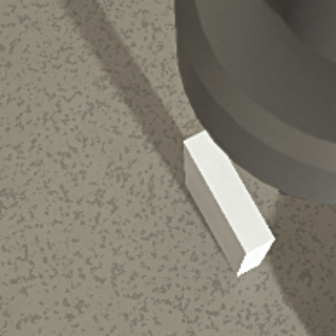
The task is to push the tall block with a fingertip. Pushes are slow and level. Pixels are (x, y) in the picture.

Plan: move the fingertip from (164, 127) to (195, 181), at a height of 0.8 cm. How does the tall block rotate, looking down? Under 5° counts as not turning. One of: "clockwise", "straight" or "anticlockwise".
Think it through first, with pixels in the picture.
In the picture, it goes mostly down.
The center of mass is at (224, 208). Projected to the push's height, it's at (222, 220).
The push's line passes through the center of mass.
Pushing down, through the center of mass, slides it with almost no turn.
Answer: straight
